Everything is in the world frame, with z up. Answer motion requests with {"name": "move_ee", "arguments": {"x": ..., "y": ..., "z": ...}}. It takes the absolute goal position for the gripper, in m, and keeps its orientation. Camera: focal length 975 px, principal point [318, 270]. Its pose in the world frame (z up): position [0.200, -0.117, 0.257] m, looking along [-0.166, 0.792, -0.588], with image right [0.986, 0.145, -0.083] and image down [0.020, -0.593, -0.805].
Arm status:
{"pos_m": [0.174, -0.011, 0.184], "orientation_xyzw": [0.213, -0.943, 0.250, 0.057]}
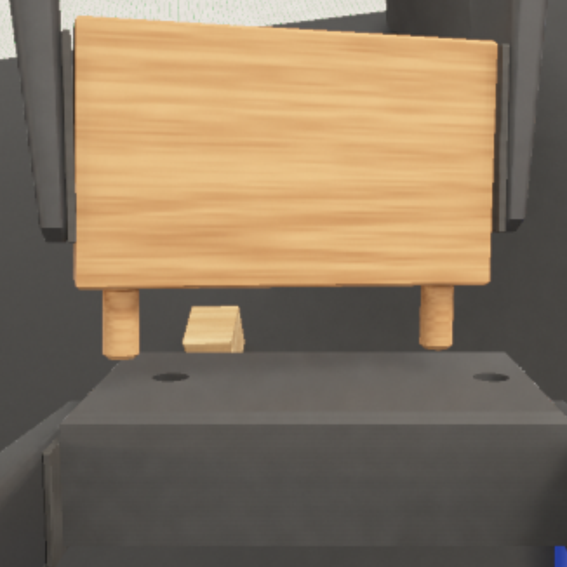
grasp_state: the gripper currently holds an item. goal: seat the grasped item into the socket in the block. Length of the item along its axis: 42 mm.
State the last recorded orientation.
[0.213, -0.943, 0.250, 0.057]
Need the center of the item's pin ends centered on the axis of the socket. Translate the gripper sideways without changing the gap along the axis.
{"name": "move_ee", "arguments": {"x": 0.180, "y": -0.010, "z": 0.183}}
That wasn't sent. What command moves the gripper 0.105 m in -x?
{"name": "move_ee", "arguments": {"x": 0.069, "y": -0.011, "z": 0.184}}
